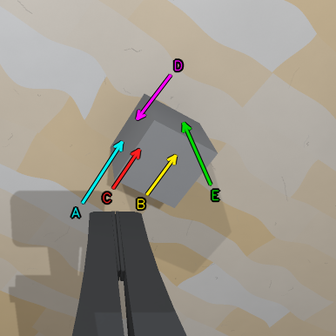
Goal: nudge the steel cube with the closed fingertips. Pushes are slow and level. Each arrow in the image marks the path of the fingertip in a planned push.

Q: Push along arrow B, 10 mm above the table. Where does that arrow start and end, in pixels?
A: From (147, 194) to (175, 156)

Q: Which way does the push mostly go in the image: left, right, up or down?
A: up

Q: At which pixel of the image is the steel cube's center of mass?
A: (159, 150)

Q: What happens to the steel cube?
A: It slides, and turns counterclockwise by about 30° (seen from above).
